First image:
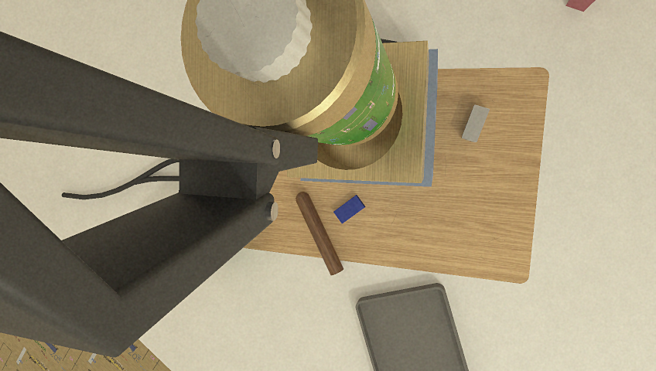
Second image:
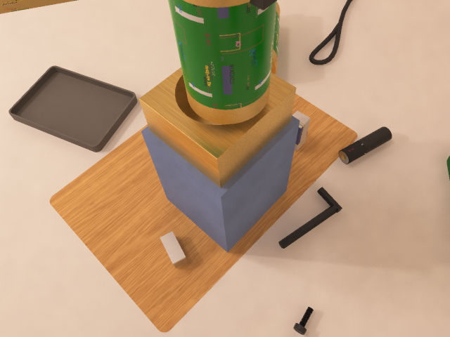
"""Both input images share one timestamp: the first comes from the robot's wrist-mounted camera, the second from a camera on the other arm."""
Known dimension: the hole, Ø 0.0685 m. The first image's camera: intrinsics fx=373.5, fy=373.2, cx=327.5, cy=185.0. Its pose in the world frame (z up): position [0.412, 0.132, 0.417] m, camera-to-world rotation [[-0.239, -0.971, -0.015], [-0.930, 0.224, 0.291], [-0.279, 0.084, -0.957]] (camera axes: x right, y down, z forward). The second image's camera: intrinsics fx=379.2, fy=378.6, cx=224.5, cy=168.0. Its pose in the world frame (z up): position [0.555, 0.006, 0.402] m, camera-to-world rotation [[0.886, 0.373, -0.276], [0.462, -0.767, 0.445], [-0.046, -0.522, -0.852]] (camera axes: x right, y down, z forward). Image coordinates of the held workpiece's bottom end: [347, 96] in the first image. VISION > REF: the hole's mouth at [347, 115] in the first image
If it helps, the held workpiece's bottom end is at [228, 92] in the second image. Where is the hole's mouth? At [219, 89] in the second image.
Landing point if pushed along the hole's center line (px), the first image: [349, 97]
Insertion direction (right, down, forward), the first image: [0.28, -0.08, 0.96]
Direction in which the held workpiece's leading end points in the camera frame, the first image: [0.26, -0.07, 0.96]

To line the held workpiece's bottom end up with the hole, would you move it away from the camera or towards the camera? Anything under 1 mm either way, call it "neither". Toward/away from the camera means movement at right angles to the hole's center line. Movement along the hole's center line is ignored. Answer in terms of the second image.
Away
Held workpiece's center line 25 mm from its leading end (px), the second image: [226, 68]
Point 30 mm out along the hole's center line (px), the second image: [216, 59]
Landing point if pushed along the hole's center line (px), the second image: [228, 98]
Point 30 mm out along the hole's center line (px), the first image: [334, 110]

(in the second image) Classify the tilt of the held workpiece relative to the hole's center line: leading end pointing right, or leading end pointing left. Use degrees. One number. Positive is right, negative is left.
0

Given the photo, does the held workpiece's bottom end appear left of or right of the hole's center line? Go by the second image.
Right

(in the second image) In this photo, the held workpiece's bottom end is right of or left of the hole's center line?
Right

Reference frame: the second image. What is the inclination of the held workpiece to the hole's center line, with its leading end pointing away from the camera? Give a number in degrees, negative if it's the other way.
+1
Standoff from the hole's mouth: 5.5 mm

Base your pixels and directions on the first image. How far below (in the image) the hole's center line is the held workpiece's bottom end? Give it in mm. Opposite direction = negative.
-11.0

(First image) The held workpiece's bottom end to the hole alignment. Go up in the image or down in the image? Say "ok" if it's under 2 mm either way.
Down
